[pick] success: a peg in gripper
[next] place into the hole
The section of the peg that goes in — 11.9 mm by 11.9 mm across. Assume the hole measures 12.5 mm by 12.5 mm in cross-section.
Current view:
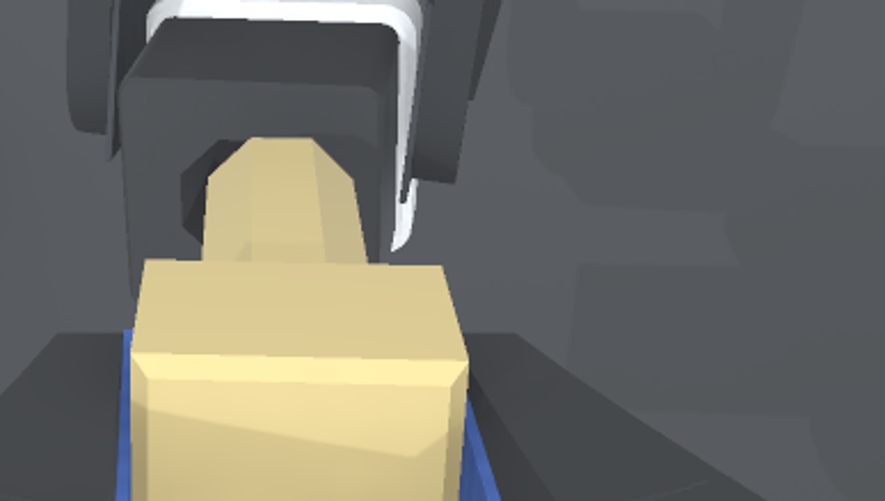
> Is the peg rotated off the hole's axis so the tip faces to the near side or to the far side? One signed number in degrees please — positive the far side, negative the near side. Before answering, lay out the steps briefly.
Tip at [279, 206]
30 mm back along its center line: [286, 366]
If it were straight, that would be at [208, 405]
The difference has a component of 58.7 px to the near side
At about 12.59 px/mm, that's 58.7 / 12.59 = 4.7 mm
Its back end leans asin(4.7 / 30) = 9° that way, so its tip points to the far side
Final answer: 9

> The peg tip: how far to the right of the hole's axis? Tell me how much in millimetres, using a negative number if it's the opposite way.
2.5

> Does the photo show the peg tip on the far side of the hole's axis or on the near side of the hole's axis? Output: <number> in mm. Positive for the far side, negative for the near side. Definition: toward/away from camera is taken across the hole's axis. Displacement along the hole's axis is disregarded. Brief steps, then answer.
Tip at [279, 206], hole at [249, 204]
Gap along the axis ≈ 9.2 mm
Pushed straight in, it lands at [295, 160]
Its miss has a component of 58.0 px to the near side
Scale that way ≈ 10.05 px/mm
Offset = 58.0 / 10.05 = 5.8 mm
Final answer: -5.8

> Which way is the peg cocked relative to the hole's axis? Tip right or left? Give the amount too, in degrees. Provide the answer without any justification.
Left, 7°

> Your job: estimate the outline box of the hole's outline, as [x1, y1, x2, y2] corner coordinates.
[180, 140, 318, 267]

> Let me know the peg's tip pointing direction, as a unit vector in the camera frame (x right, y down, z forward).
[0.05, -0.36, 0.93]
